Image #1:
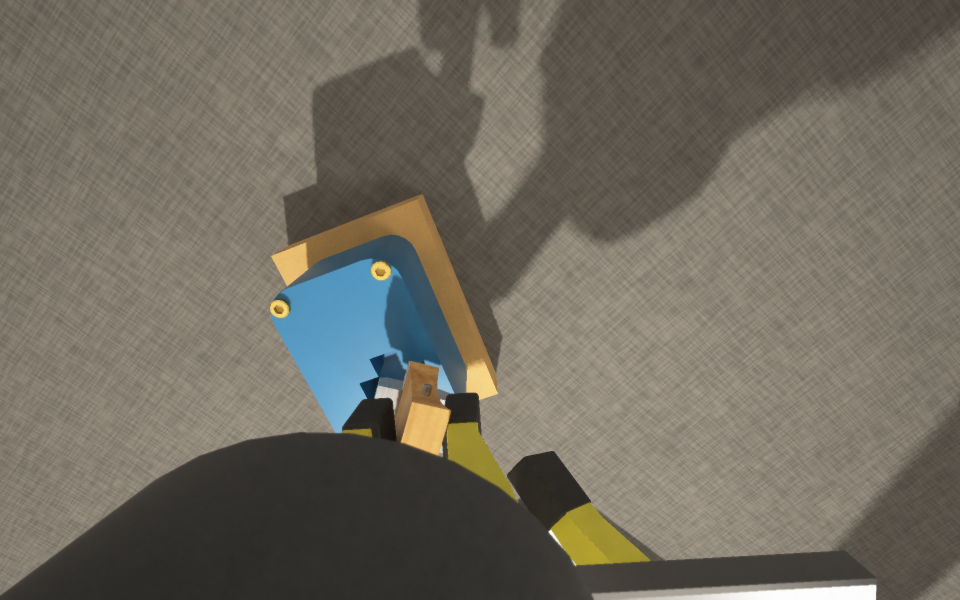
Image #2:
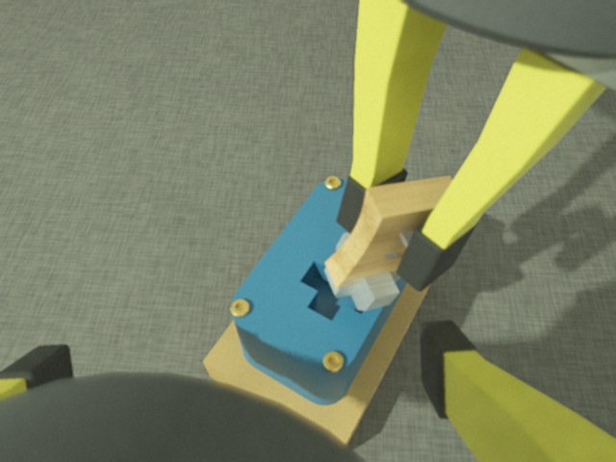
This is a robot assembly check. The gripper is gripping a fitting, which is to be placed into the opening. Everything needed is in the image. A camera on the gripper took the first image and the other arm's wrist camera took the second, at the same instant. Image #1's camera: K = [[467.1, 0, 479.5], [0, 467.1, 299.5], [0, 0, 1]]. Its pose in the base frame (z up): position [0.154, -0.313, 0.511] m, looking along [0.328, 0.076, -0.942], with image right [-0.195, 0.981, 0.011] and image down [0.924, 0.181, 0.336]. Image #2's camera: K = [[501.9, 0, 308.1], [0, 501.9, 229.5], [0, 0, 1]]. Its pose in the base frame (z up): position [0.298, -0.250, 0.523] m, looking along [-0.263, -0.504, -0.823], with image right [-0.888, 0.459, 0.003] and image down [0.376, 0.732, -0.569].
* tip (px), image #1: (412, 393)
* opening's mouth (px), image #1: (396, 383)
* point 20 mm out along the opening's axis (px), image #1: (387, 414)
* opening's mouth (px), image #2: (336, 286)
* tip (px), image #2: (355, 284)
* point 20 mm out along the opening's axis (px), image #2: (339, 258)
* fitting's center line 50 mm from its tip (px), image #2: (416, 198)
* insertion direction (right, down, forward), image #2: [0.00, 0.57, 0.82]
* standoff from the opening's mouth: 10 mm
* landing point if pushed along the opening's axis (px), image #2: (353, 297)
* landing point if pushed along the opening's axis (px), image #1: (415, 379)
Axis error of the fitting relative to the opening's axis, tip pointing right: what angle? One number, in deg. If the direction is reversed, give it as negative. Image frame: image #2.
-14.5
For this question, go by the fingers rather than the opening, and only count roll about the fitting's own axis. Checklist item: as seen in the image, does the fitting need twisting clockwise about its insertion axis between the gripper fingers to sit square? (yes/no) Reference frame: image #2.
No
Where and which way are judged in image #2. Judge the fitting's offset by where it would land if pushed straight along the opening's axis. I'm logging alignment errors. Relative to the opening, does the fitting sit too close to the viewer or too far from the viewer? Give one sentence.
It sits too close to the viewer.
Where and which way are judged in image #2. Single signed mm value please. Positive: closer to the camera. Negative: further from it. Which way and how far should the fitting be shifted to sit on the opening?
-3
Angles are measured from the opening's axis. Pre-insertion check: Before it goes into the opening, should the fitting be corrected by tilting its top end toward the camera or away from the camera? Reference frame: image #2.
Its top end should be tilted 3.1° toward the camera.
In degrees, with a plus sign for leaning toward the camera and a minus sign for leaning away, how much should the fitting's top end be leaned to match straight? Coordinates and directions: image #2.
+3.1°
